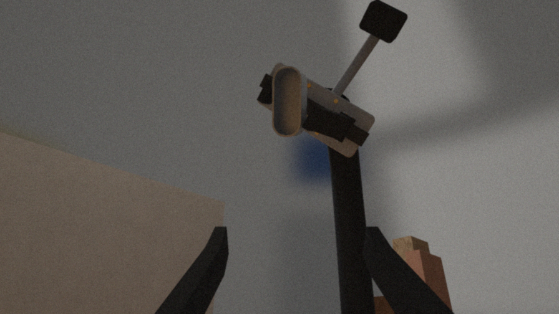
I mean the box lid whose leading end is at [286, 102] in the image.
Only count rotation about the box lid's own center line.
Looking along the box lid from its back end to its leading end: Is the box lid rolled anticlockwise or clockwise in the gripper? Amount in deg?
29° clockwise
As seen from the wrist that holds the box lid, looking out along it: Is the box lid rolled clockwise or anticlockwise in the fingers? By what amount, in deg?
29° clockwise
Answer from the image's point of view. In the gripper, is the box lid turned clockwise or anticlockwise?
anticlockwise
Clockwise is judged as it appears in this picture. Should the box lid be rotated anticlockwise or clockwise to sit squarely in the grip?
clockwise
